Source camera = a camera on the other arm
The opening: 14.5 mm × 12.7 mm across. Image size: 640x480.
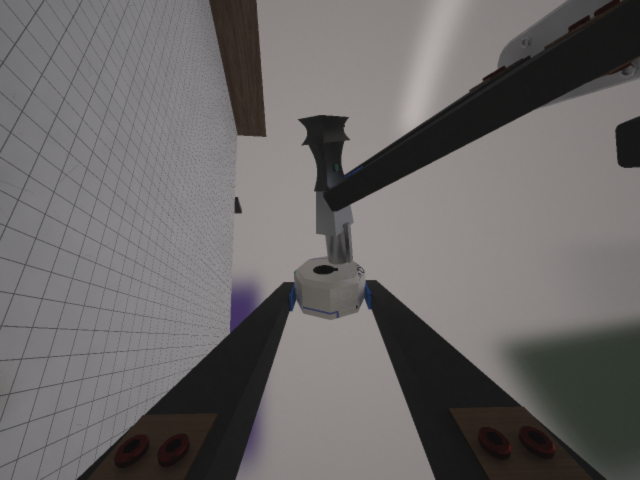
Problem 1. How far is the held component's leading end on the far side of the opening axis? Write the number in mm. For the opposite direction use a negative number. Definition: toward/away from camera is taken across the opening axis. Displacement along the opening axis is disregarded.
-6
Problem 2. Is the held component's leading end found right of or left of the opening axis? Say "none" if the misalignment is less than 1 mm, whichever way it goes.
right
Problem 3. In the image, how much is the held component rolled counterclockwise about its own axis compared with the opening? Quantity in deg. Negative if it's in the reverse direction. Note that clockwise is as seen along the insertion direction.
-31
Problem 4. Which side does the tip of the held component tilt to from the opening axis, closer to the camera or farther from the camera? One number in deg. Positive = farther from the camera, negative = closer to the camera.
5
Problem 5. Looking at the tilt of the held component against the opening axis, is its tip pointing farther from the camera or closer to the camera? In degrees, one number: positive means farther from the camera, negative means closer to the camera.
5
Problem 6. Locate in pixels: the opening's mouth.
[323, 269]
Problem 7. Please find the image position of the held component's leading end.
[338, 259]
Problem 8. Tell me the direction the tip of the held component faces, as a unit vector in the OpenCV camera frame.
[0.10, 0.92, 0.38]
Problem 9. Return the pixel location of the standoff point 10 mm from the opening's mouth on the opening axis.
[323, 253]
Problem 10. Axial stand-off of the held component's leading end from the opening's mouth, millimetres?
9 mm
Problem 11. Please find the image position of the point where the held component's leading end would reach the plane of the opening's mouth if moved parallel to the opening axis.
[338, 273]
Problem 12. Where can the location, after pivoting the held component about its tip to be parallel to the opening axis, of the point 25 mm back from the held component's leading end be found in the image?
[338, 213]
